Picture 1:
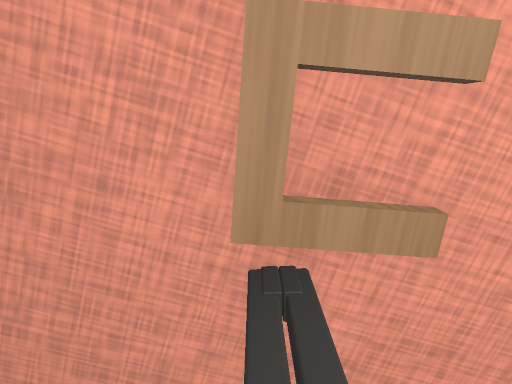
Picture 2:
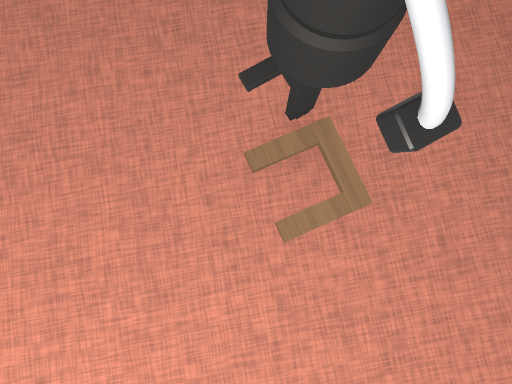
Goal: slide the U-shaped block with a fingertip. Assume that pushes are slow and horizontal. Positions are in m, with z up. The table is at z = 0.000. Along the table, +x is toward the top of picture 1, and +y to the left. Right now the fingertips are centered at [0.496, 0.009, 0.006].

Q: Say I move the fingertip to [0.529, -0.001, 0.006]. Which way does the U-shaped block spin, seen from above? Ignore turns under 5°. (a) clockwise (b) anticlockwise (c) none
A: c

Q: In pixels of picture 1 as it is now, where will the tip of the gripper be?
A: [302, 214]

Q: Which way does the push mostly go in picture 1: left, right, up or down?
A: up

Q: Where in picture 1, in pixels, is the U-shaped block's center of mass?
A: [329, 139]

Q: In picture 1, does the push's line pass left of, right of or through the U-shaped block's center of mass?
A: Through it

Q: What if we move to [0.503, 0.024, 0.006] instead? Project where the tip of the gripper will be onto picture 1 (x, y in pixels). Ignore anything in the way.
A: [248, 265]
